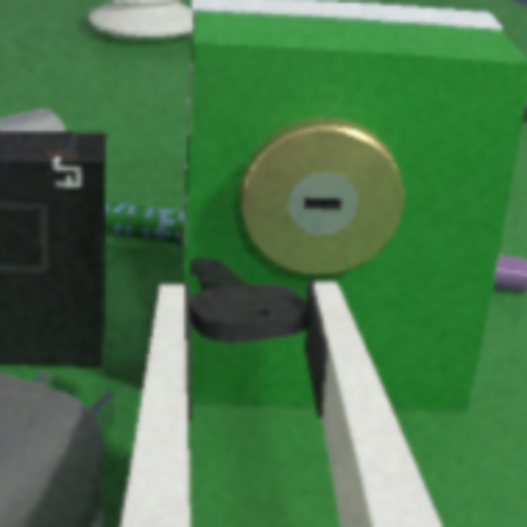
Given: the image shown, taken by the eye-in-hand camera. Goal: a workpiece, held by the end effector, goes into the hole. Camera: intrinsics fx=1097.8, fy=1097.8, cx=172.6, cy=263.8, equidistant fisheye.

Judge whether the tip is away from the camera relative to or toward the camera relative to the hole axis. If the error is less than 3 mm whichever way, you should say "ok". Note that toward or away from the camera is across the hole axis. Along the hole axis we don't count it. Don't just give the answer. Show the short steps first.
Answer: Tip at (197, 263), hole at (323, 203)
Gap along the axis ≈ 2.9 mm
Pushed straight in, it lands at (198, 256)
Its miss has a component of 38.8 px away from the camera
Scale that way ≈ 4.77 px/mm
Offset = 38.8 / 4.77 = 8.1 mm
Answer: Away

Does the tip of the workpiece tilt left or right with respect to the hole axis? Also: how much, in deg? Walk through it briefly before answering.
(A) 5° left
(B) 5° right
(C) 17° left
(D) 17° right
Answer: Tip at (197, 263)
30 mm back along its center line: (248, 312)
If it were straight, that would be at (197, 348)
The difference has a component of 54.5 px right
At about 6.11 px/mm, that's 54.5 / 6.11 = 8.9 mm
Its back end leans asin(8.9 / 30) = 17° that way, so its tip points left
Answer: C

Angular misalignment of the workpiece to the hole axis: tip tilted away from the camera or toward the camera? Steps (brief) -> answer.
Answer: Tip at (197, 263)
30 mm back along its center line: (248, 312)
If it were straight, that would be at (197, 348)
The difference has a component of 25.4 px toward the camera
At about 5.22 px/mm, that's 25.4 / 5.22 = 4.9 mm
Its back end leans asin(4.9 / 30) = 9° that way, so its tip points away from the camera
Answer: Away

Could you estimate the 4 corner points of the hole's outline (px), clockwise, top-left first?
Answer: (304, 196), (342, 198), (341, 210), (303, 209)

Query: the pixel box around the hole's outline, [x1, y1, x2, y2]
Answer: [303, 196, 342, 210]

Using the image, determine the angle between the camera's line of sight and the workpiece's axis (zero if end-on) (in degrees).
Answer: 22

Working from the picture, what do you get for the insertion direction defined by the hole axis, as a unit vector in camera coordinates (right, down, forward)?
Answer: [0.02, -0.47, 0.88]

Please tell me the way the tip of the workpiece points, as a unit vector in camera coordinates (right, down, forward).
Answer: [-0.25, -0.27, 0.93]

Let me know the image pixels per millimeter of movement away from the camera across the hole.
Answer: 4.9

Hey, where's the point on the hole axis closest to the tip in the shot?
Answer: (324, 210)
